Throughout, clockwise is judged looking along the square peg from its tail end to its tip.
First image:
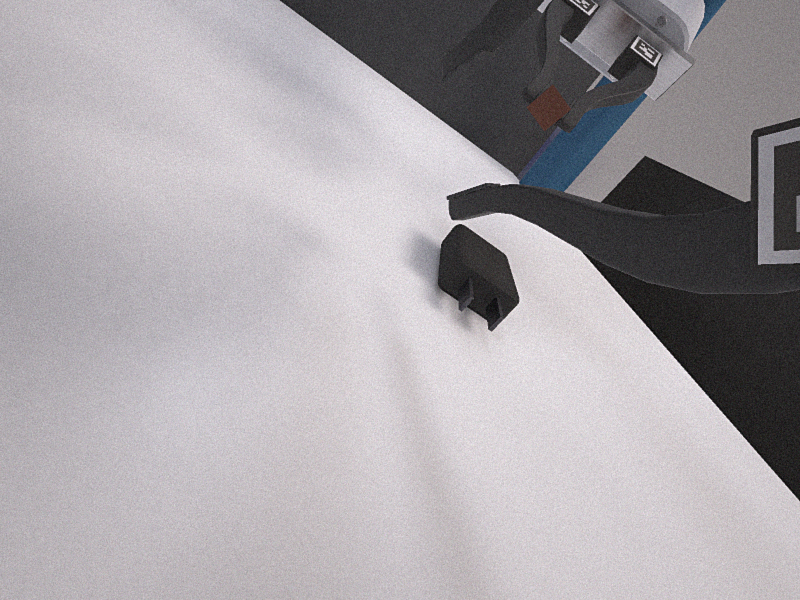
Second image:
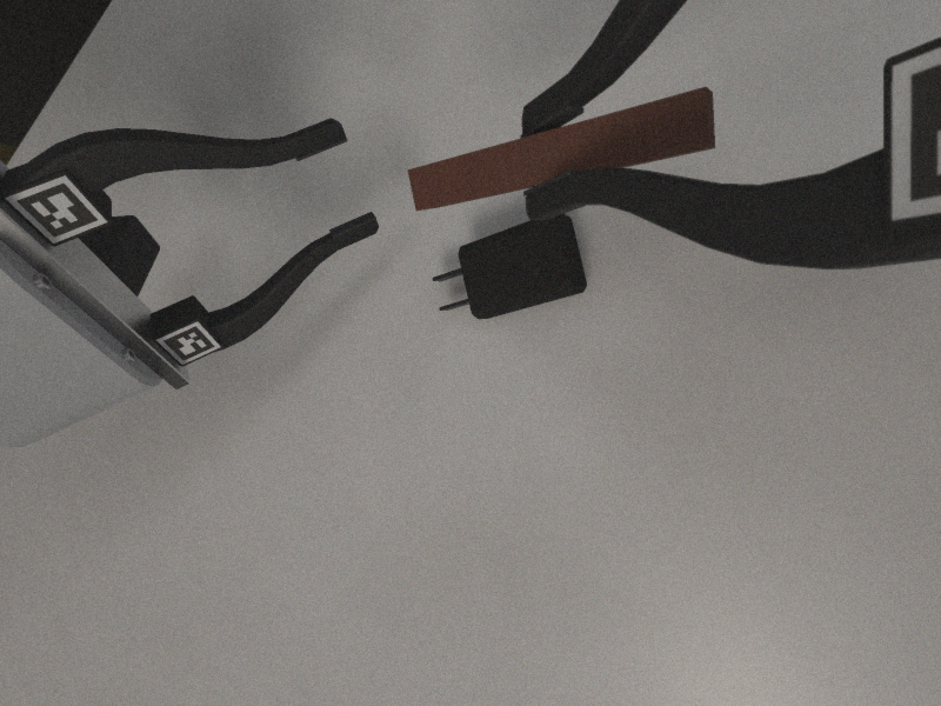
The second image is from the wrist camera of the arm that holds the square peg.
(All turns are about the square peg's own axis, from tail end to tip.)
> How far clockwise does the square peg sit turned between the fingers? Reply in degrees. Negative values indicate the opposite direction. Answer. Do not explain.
-14
